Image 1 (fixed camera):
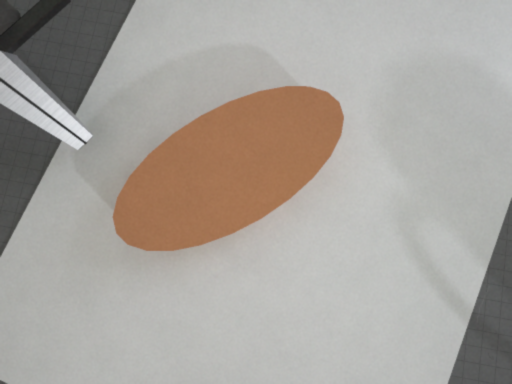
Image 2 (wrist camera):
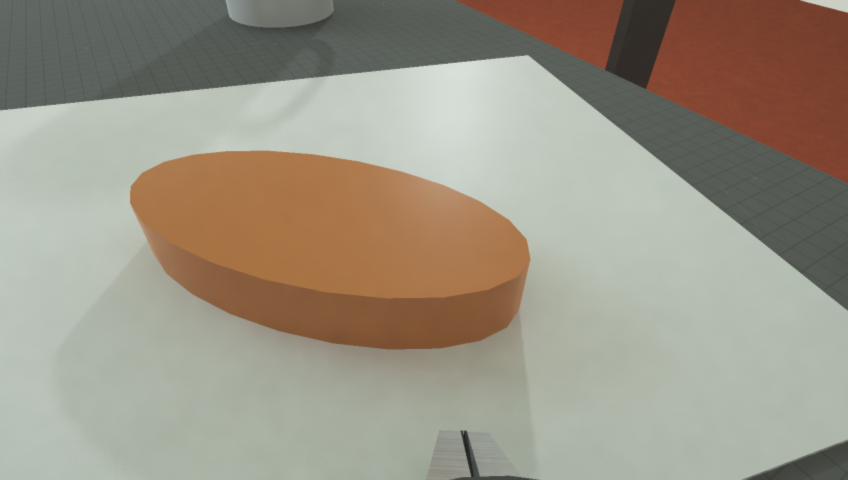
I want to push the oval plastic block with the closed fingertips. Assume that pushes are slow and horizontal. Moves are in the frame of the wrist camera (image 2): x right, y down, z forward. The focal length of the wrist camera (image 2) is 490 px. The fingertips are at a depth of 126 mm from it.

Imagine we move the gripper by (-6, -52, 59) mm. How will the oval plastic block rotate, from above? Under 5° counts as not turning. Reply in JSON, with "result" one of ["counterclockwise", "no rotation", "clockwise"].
{"result": "counterclockwise"}

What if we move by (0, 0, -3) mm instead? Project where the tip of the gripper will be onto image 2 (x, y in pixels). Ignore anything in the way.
(464, 451)

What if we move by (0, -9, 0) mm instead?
(462, 409)
